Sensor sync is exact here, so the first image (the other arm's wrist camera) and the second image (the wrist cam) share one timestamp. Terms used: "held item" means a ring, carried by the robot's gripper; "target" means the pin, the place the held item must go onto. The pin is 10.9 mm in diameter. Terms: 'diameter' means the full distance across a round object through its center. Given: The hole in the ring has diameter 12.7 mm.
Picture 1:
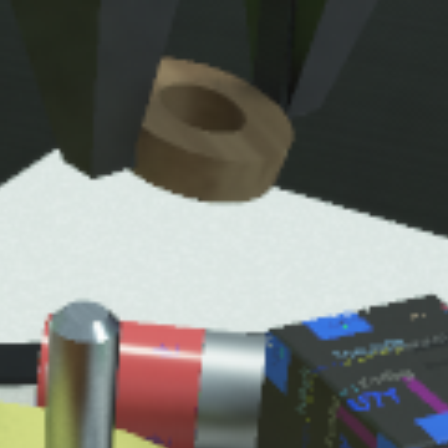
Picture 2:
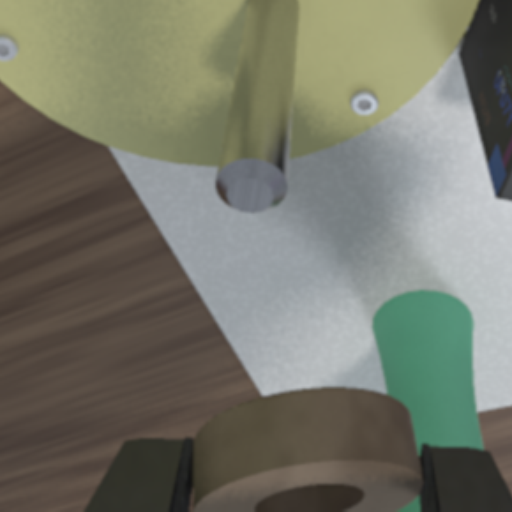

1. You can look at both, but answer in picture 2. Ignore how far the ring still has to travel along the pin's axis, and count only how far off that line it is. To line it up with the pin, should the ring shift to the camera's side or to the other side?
the camera's side

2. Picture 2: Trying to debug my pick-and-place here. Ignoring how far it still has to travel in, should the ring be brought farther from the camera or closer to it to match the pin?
Closer

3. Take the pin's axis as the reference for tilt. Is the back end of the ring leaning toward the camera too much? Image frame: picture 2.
No

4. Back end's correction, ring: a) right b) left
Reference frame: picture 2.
b

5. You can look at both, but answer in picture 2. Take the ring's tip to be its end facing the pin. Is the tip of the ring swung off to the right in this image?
No.

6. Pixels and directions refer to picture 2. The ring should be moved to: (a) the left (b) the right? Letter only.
a

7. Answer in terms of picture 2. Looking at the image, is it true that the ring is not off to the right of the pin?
No
